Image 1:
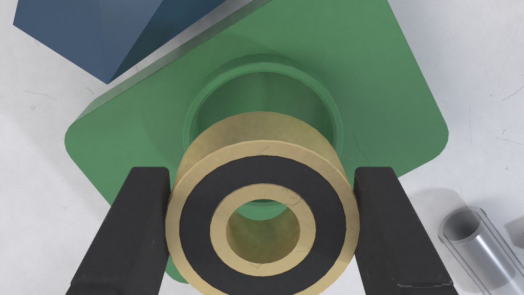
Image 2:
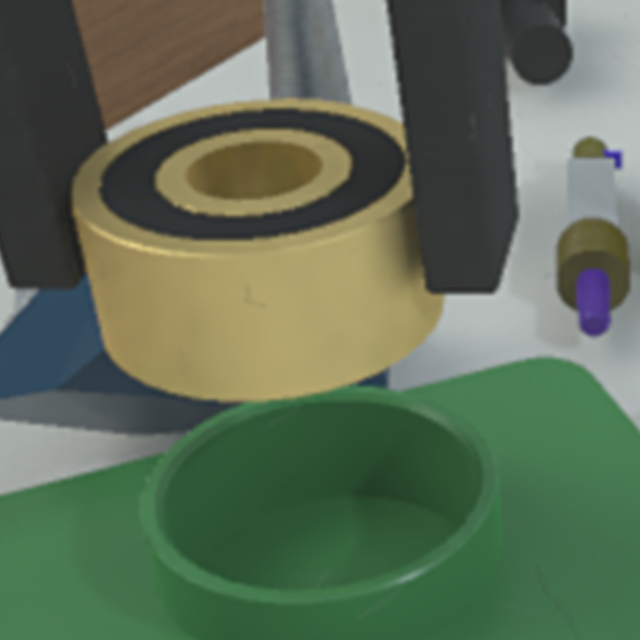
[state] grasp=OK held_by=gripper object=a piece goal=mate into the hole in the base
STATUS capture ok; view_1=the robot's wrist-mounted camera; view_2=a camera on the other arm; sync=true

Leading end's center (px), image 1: (260, 192)
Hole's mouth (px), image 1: (263, 141)
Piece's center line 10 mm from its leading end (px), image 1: (261, 211)
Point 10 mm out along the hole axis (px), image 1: (264, 154)
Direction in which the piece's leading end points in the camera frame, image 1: [-0.03, -0.37, 0.93]
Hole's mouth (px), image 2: (321, 483)
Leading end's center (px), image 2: (275, 307)
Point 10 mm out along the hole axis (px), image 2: (312, 426)
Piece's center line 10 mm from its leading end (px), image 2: (265, 239)
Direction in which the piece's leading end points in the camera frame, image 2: [0.00, 0.81, 0.59]
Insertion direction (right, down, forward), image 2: [0.00, 0.80, 0.61]
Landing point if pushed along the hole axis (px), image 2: (303, 489)
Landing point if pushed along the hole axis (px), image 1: (257, 147)
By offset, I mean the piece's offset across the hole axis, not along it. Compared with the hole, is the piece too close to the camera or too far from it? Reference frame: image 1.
Too far
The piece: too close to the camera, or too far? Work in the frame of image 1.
Too far
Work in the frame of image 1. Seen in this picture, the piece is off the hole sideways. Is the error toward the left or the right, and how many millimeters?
Toward the left, 2.2 mm
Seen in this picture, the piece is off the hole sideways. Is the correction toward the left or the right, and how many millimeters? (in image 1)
Toward the right, 2.2 mm
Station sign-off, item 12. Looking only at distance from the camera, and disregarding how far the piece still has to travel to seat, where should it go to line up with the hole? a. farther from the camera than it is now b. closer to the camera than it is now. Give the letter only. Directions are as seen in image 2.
a
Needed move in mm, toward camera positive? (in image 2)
-1.0 mm
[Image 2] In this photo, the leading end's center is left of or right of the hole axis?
Left
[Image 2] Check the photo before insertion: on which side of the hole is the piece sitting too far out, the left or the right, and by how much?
The left, 2.5 mm
